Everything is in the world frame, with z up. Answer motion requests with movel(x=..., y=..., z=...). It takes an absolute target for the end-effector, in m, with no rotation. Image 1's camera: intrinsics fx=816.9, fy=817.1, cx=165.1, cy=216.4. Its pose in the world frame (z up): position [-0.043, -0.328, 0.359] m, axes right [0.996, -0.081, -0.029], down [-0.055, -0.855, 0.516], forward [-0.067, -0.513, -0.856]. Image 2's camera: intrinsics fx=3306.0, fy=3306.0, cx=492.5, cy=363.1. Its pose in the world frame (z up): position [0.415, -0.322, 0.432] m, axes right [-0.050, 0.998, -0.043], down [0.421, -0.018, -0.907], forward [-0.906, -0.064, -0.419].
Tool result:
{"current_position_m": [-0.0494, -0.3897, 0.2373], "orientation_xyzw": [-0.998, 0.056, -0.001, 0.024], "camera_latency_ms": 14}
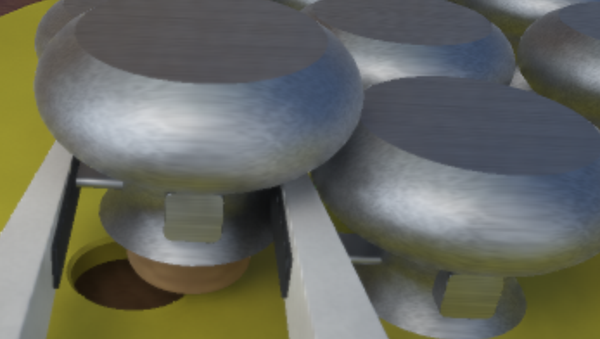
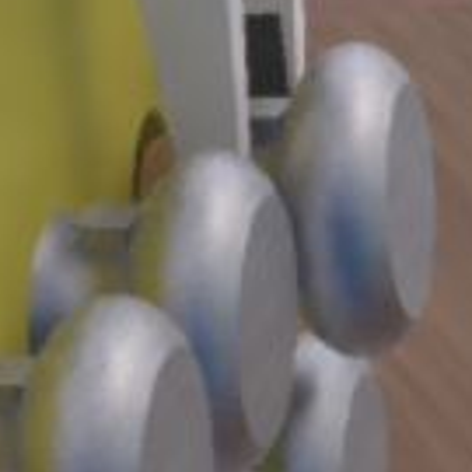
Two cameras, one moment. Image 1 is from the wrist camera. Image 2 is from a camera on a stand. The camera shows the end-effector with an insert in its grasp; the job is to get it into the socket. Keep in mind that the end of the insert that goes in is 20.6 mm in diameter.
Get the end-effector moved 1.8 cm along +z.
movel(x=-0.0494, y=-0.3897, z=0.2553)
